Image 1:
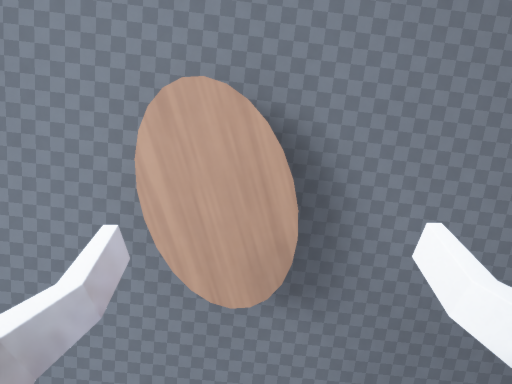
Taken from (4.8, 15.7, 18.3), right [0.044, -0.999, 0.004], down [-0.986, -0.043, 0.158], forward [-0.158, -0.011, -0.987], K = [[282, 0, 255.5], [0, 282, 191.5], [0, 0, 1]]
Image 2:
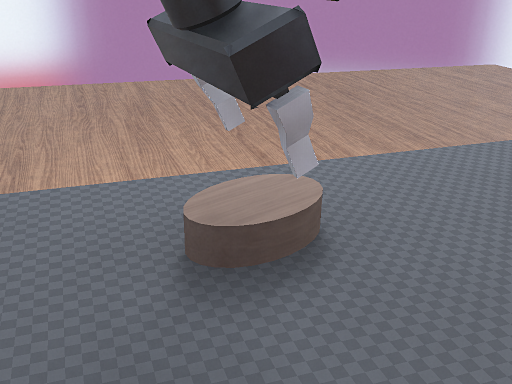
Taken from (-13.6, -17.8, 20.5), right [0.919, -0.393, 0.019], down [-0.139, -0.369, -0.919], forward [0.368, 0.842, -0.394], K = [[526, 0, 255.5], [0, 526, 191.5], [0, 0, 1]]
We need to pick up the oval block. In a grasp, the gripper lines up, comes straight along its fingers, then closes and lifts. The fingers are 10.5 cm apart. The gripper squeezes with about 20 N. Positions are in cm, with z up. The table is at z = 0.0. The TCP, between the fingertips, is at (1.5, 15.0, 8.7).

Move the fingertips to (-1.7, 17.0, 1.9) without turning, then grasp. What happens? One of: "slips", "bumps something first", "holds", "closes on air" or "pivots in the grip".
holds

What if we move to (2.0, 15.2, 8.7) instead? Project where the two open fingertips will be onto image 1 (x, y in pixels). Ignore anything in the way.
(118, 229) and (415, 227)

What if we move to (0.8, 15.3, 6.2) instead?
(142, 238) and (378, 237)

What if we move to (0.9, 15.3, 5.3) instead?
(149, 229) and (369, 228)

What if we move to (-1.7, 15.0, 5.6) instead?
(155, 285) and (373, 283)

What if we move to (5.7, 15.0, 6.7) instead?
(143, 125) and (405, 124)

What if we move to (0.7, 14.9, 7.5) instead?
(138, 250) and (400, 248)
